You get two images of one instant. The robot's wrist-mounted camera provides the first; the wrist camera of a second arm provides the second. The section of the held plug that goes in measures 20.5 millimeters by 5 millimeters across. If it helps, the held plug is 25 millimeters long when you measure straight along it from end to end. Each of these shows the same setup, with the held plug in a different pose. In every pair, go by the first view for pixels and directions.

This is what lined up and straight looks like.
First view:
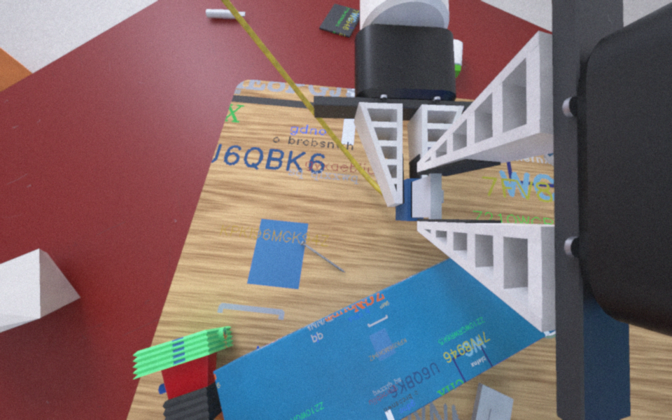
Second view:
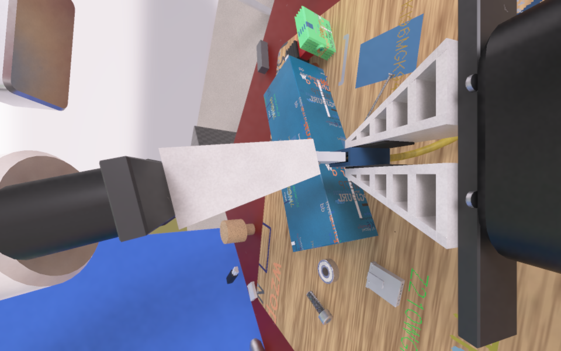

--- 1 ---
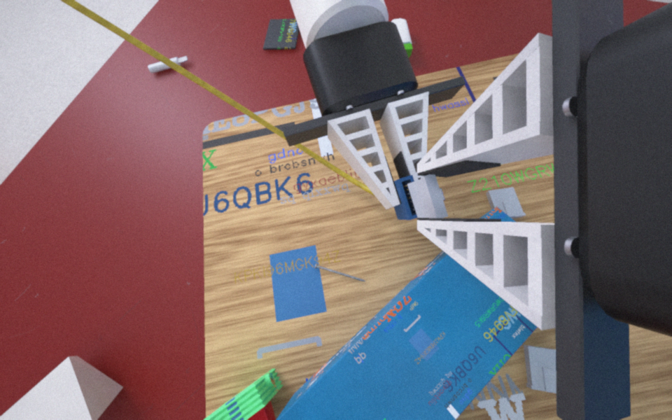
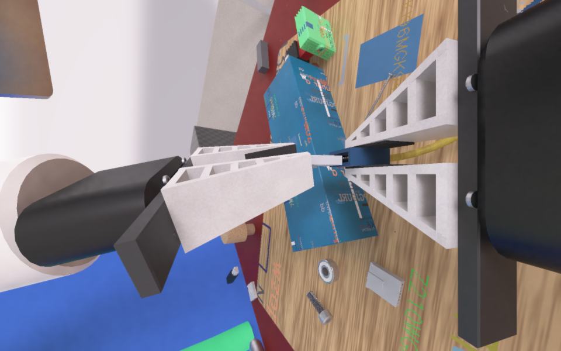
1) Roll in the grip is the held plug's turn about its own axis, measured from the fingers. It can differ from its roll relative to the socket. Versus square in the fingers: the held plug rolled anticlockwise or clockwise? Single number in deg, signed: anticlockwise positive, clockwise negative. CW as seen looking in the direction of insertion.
+17.8
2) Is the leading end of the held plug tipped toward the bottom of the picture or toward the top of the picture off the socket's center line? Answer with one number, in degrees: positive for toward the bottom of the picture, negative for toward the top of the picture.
0.0
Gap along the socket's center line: 2.2 mm
